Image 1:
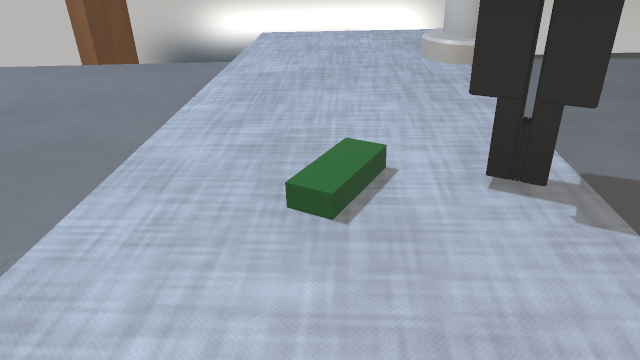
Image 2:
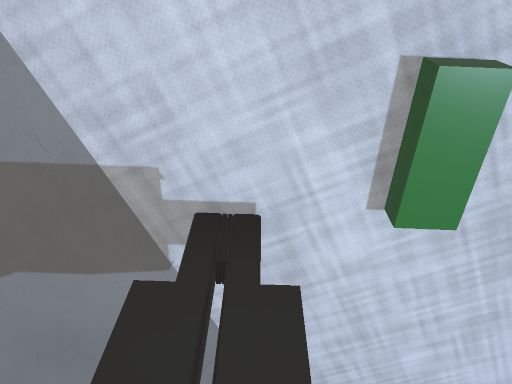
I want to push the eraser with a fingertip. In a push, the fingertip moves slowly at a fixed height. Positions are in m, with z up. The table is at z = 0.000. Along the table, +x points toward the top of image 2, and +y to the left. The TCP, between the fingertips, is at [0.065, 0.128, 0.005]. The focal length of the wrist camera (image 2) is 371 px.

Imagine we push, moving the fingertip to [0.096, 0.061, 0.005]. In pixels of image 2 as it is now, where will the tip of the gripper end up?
[425, 148]

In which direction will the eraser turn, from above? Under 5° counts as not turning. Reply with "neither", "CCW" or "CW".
neither
